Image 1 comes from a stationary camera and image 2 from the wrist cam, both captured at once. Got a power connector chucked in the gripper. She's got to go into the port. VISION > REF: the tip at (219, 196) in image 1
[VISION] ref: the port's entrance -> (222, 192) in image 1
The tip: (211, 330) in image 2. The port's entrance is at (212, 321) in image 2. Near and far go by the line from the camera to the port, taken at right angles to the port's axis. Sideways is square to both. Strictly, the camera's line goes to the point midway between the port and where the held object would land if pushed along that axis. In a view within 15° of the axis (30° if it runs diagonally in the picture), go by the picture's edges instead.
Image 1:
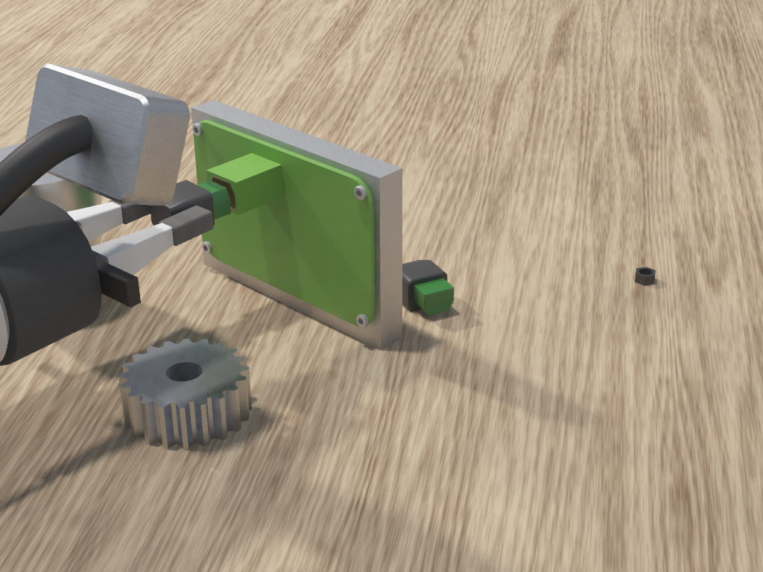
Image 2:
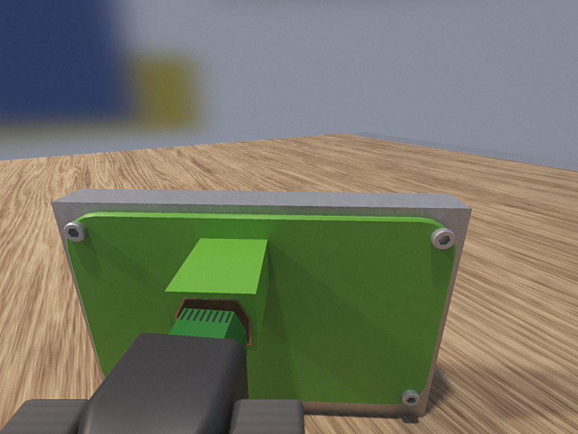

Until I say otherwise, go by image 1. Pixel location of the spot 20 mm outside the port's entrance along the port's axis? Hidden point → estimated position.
(187, 206)

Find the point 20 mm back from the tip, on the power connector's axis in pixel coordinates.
(183, 208)

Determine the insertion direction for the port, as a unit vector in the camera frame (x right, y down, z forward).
[0.68, -0.35, 0.64]

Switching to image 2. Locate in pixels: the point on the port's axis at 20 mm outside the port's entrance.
(183, 400)

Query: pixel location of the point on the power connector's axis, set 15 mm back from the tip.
(185, 387)

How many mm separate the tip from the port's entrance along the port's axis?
2 mm

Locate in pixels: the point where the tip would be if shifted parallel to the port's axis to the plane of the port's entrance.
(213, 325)

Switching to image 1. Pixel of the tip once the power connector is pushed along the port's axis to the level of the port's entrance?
(222, 195)

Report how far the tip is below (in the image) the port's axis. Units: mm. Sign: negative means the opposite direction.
1

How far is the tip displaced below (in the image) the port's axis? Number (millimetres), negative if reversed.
1

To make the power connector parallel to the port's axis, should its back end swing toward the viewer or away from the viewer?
Toward

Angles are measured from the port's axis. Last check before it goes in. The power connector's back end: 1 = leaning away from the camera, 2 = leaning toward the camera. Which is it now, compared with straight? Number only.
1

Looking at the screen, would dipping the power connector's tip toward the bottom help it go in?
No

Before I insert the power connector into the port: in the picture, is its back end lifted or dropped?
Lifted
